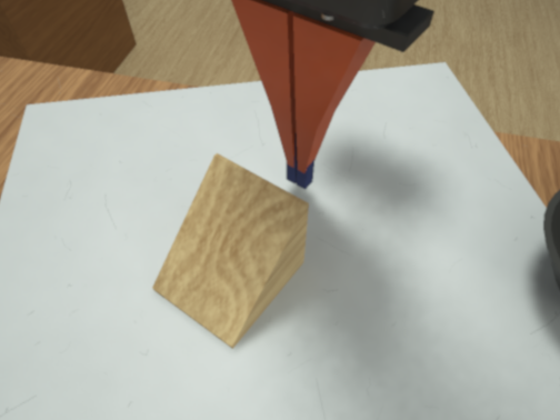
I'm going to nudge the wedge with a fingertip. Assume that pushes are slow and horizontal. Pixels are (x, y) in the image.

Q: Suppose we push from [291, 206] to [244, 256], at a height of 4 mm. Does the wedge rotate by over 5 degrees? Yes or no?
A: No
